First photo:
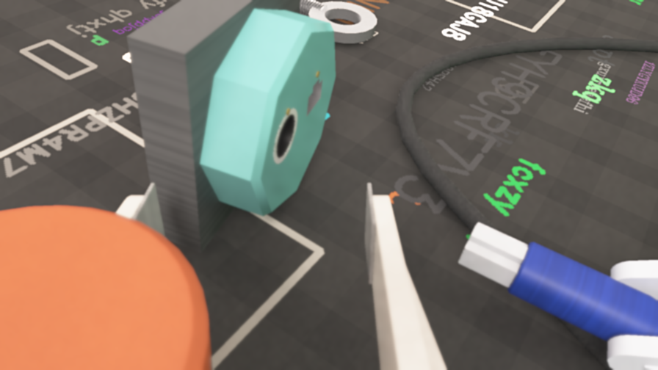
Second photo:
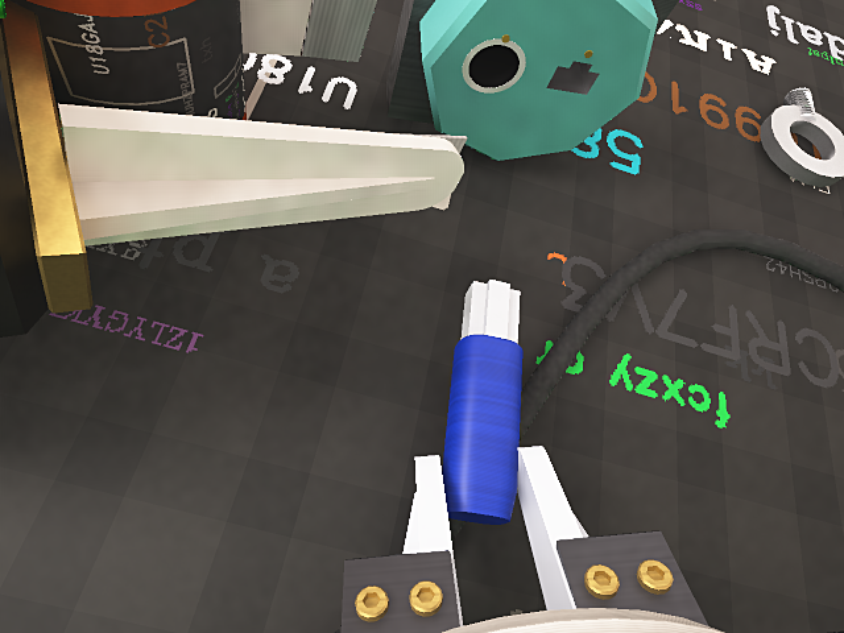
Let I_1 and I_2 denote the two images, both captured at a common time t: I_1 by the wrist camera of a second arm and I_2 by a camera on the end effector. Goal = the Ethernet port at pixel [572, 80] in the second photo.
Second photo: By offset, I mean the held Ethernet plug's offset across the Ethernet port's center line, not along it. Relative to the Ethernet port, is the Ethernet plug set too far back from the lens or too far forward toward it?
Too far back from the lens, 2.9 mm.
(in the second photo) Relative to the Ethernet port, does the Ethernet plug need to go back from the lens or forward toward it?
Forward toward the lens, 2.9 mm.
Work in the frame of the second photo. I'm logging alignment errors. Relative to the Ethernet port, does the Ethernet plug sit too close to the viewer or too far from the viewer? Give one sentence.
It sits too far from the viewer.
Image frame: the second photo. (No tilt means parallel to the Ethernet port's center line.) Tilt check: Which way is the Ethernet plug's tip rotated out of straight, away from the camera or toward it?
The tip is rotated 4.2° away from the camera.
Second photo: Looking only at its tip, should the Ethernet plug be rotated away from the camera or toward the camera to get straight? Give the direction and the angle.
Toward the camera, 4.2°
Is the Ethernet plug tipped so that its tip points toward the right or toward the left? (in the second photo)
Its tip points toward the right.
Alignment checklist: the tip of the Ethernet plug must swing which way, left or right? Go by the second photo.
left
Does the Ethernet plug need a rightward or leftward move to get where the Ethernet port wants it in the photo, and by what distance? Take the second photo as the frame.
Rightward, 27.9 mm
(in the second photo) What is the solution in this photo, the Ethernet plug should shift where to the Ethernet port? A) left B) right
B
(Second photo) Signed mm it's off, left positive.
27.9 mm
